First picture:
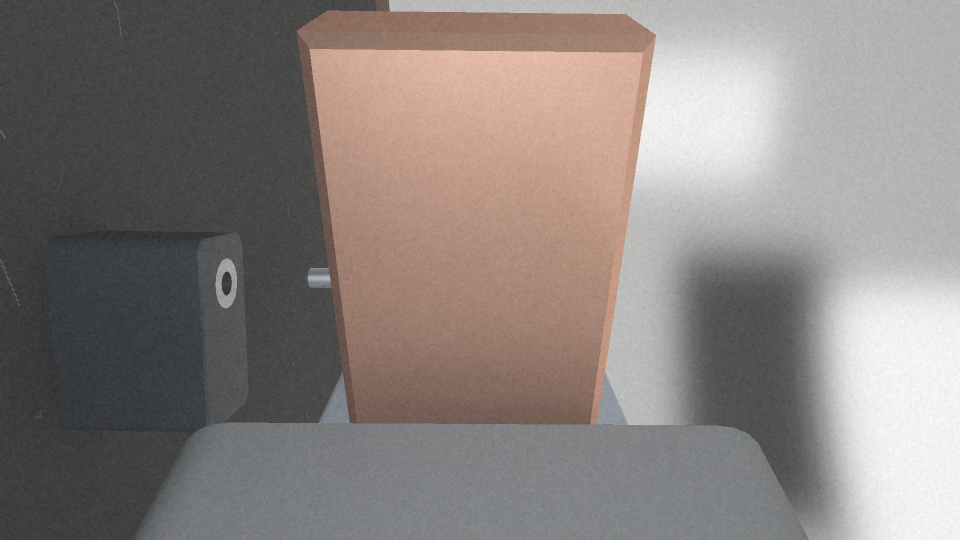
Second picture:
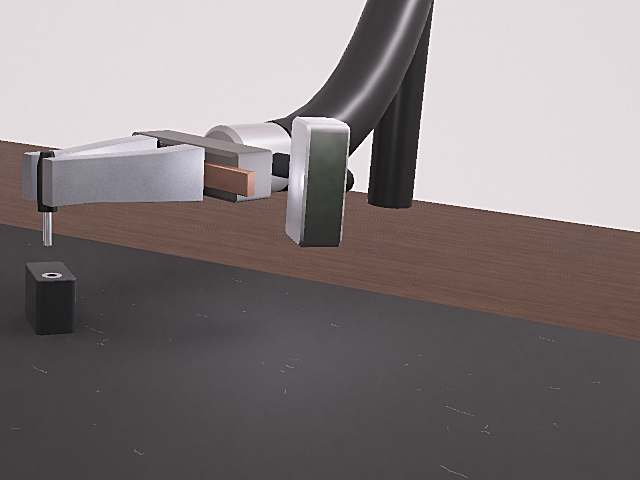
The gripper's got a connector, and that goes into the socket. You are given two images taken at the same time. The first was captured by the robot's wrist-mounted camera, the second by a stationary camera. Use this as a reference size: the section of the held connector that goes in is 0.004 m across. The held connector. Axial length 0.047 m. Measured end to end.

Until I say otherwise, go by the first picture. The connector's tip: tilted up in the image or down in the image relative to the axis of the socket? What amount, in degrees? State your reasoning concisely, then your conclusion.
Tip at (307, 277)
10 mm back along its center line: (357, 278)
If it were straight, that would be at (356, 278)
The difference has a component of 0.4 px up in the image
At about 4.92 px/mm, that's 0.4 / 4.92 = 0.1 mm
Its rear end leans asin(0.1 / 10) = 1° that way, so its tip points down in the image
Answer: down, 1°
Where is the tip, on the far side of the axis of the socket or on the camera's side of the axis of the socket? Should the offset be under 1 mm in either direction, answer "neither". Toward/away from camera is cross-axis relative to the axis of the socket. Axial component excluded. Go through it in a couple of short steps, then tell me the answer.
The first picture: tip at (307, 277), socket at (226, 283)
The second picture: tip at (47, 246), socket at (52, 275)
Let g be the gap along the axis, d the offset away from the first picture's camera, and s the offset downward in the first picture
s ≈ -1.4 mm
In the first picture it looks 15.2 mm out along the axis: 0.92 g + 0.39 d = 15.2
In the second picture it looks -2.5 mm across the axis (right is positive): -1.0 d - 0.02 s = -2.5
Solving: g = 15.5 mm, d = 2.5 mm
Answer: far side
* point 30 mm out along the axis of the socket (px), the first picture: (376, 285)
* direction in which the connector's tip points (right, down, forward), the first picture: [-1.00, -0.01, -0.01]
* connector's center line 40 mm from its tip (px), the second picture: (47, 166)
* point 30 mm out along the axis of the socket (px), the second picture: (53, 216)
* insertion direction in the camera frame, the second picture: [-0.07, 0.97, 0.22]
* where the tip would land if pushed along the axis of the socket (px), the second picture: (46, 276)
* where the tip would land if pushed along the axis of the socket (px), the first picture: (232, 276)
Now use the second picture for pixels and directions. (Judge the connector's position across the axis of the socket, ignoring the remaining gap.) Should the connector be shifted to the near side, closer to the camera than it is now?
No
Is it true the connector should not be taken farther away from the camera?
No
